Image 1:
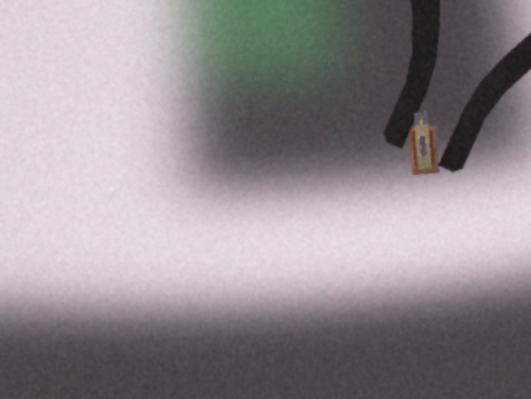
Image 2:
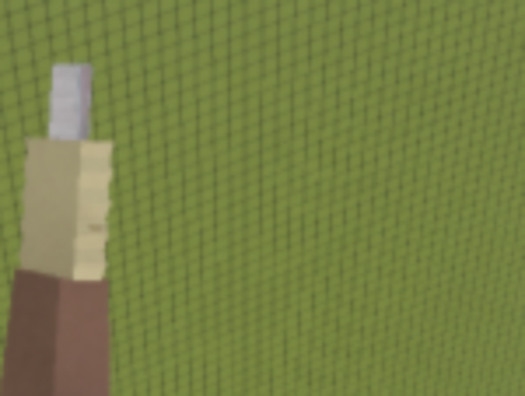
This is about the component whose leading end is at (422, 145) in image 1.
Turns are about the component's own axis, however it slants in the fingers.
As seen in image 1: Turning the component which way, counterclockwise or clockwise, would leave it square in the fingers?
clockwise

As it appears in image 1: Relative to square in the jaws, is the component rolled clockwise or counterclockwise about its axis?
counterclockwise

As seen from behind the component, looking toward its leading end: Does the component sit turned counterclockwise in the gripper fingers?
no

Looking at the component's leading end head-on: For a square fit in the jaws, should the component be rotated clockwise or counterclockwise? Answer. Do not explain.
clockwise
